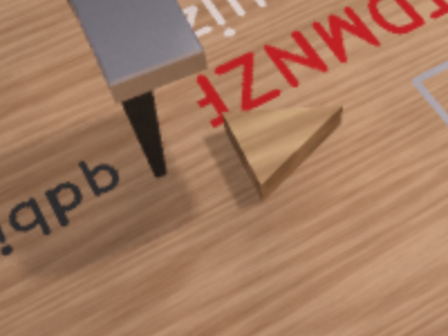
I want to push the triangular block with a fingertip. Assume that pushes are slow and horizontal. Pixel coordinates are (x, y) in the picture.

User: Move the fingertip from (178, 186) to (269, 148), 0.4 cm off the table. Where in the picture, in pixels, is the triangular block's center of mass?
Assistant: (276, 142)

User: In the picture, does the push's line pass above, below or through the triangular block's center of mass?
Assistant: Through it

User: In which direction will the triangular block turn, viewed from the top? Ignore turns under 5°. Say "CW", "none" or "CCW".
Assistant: none
